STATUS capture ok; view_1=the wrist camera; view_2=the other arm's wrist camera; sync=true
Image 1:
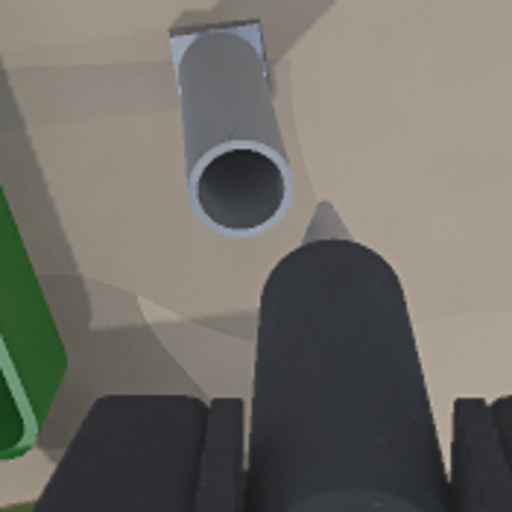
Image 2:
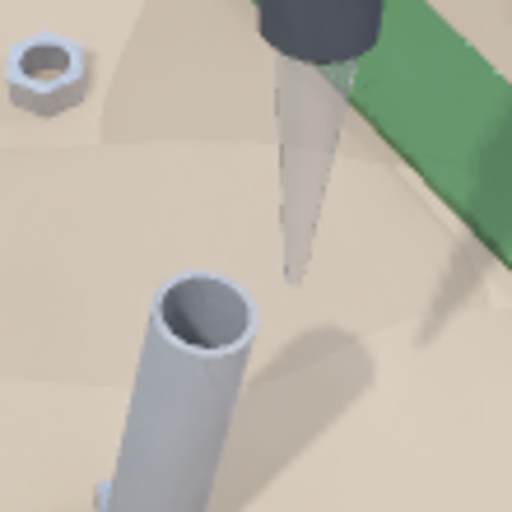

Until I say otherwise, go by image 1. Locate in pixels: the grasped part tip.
(324, 208)

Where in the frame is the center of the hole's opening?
(241, 189)

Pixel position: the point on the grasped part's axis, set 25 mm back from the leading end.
(329, 262)

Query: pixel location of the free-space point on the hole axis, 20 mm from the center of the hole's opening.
(251, 252)

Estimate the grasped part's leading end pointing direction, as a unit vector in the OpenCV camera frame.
[0.01, -0.30, 0.95]

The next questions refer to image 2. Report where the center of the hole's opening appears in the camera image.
(205, 312)

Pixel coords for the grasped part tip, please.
(293, 281)

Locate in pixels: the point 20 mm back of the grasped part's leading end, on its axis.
(305, 165)

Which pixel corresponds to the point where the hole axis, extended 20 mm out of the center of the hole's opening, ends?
(228, 218)

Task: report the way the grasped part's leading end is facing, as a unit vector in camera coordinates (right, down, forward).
[-0.06, 0.74, 0.68]

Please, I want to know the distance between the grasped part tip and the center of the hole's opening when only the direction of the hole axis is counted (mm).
8.3

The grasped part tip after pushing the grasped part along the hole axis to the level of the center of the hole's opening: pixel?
(282, 319)

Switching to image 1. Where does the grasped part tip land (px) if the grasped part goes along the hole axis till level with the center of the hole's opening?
(317, 184)

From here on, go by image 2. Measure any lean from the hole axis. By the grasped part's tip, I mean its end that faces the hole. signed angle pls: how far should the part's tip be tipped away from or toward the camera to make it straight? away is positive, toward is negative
+8°

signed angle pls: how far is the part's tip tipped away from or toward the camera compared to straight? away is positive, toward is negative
-8°

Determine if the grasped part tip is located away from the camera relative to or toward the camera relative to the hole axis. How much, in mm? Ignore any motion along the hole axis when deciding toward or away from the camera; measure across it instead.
2.4 mm away

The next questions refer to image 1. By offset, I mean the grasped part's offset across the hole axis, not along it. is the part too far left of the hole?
no

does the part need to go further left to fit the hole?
yes
